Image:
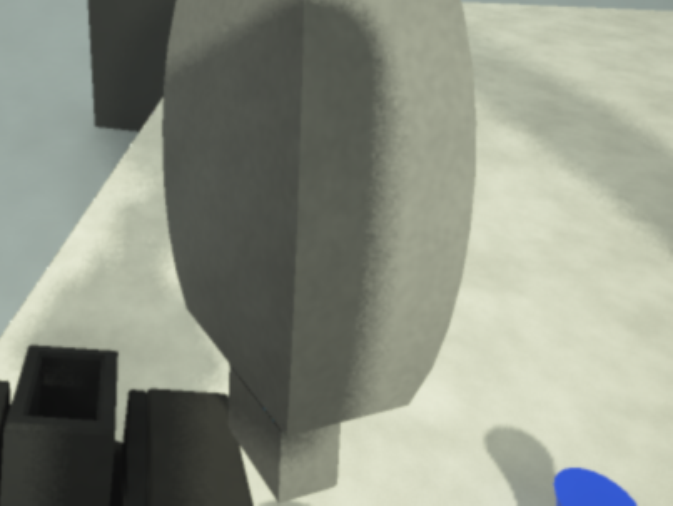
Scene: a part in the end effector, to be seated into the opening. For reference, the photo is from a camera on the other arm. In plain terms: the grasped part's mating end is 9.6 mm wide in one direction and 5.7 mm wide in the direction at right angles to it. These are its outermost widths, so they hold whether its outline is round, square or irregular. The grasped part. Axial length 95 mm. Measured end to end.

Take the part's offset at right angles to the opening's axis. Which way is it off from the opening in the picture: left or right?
Right

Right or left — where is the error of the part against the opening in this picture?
Right

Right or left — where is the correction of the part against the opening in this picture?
Left

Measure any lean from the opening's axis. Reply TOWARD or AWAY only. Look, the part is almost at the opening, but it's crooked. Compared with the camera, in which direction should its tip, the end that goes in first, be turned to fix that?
TOWARD

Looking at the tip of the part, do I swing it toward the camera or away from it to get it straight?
Toward

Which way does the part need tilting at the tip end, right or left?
Left

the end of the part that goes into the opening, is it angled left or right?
right

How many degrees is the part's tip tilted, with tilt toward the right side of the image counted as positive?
5°

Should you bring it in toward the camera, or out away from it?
Out away from it

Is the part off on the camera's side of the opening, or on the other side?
the camera's side

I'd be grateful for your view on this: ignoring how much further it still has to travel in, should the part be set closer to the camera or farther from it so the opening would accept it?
farther

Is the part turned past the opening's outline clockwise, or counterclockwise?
counterclockwise
